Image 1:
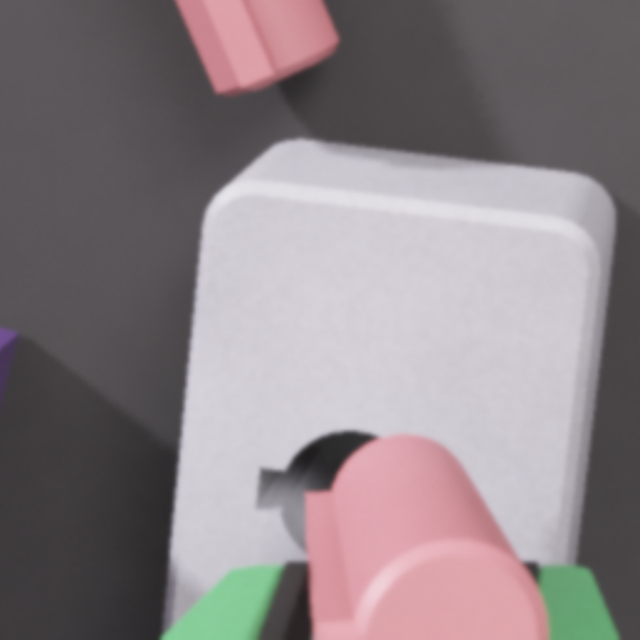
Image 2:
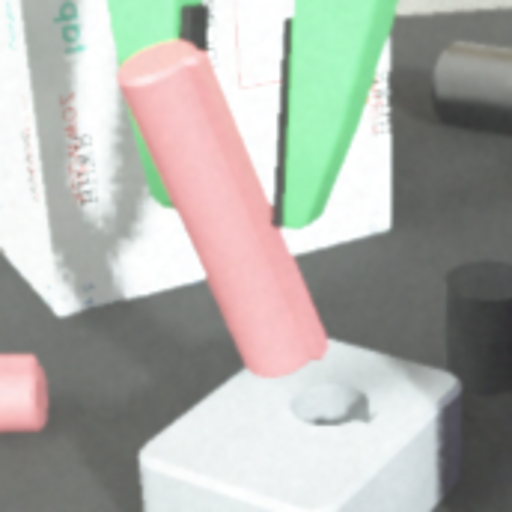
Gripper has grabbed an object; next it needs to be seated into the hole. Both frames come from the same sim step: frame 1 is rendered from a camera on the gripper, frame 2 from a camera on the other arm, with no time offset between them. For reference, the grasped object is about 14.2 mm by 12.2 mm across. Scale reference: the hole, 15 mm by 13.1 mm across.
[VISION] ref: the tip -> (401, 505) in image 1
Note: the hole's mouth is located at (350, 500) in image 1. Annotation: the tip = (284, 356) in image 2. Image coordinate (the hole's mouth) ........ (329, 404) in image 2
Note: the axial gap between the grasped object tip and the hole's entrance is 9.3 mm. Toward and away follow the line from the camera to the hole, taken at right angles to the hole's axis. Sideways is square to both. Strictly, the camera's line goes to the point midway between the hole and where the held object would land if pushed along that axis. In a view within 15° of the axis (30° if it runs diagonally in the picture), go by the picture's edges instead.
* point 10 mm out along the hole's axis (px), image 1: (327, 543)
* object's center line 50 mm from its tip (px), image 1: (446, 627)
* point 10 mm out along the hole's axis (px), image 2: (327, 351)
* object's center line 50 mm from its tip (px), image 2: (166, 86)
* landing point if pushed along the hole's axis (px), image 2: (286, 406)
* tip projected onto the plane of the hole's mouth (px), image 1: (419, 466)
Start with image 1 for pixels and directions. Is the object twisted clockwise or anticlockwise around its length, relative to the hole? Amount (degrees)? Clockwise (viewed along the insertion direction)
anticlockwise, 7.2°
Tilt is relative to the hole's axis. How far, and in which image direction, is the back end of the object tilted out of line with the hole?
6.3° to the right
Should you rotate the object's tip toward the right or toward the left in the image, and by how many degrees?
Toward the right, 6.3°
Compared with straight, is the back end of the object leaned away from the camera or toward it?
Toward the camera
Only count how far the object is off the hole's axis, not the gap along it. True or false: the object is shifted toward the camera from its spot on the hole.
True
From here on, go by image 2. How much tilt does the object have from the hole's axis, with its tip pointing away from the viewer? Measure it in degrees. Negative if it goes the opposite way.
4.8
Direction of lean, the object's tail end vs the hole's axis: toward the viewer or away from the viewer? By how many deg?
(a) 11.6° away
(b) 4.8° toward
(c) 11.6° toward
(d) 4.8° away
b
